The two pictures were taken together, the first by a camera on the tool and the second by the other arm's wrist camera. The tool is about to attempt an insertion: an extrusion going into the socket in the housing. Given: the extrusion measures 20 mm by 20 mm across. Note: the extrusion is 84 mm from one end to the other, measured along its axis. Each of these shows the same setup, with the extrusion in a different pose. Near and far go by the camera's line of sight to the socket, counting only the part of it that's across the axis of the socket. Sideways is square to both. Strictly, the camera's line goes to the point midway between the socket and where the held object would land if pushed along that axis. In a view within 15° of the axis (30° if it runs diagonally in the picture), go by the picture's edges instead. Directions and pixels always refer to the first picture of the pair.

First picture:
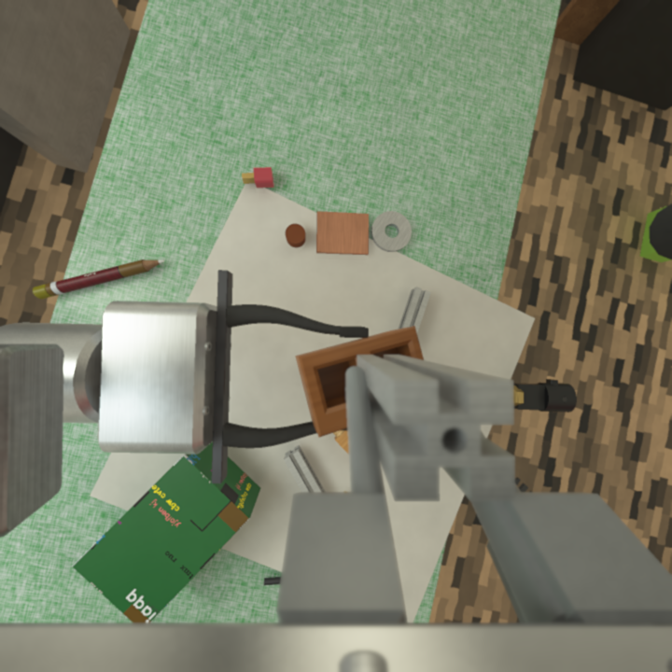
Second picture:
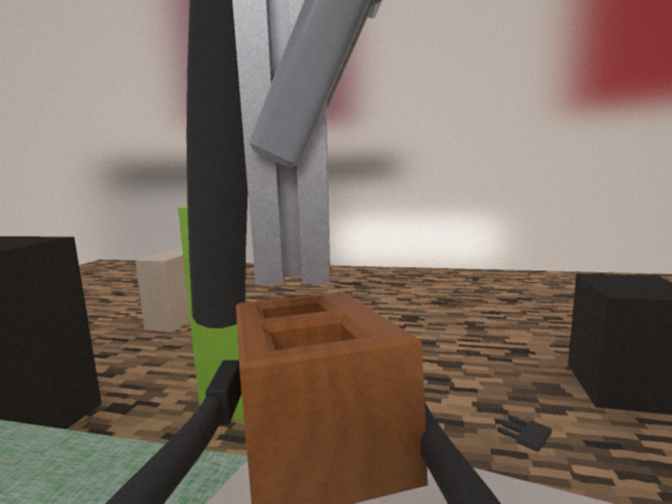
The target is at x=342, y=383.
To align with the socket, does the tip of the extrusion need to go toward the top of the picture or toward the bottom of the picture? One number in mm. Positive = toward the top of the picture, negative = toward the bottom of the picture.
-9.5

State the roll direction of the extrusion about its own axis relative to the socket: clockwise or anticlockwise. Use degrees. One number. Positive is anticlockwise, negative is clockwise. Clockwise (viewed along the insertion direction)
-15

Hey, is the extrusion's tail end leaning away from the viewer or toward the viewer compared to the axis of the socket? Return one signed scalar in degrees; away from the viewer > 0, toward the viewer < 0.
-9

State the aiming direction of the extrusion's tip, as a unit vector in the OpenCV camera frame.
[0.00, 0.03, 1.00]

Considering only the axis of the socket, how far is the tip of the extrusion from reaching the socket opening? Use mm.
13.7 mm

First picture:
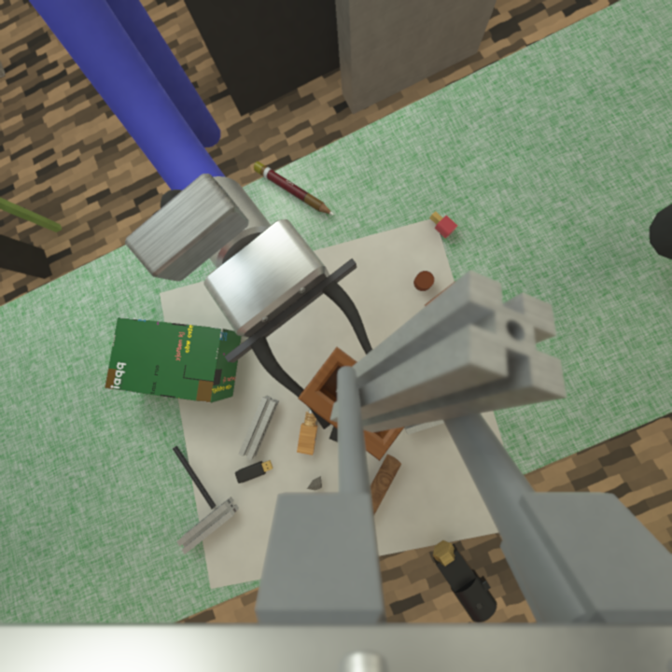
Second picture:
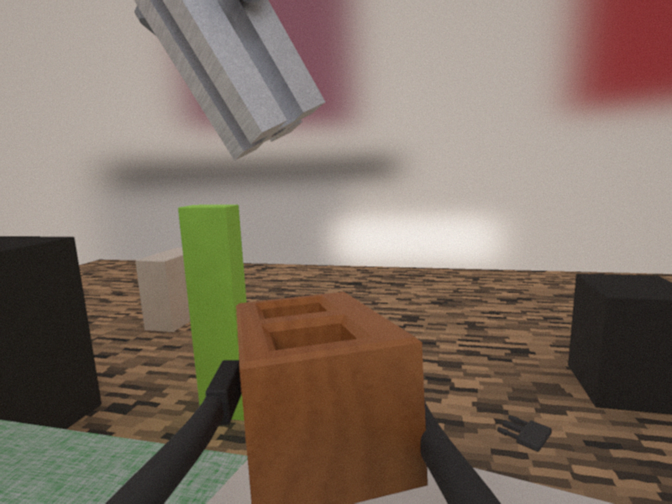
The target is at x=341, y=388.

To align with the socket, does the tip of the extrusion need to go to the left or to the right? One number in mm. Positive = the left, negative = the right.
5.4

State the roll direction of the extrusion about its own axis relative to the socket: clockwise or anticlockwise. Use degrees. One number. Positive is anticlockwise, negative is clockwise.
20

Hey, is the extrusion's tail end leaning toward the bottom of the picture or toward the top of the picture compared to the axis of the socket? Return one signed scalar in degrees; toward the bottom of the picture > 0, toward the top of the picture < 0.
-21

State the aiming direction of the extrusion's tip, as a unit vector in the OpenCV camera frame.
[-0.29, 0.39, 0.87]

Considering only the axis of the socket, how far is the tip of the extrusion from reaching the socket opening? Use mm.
51.4 mm
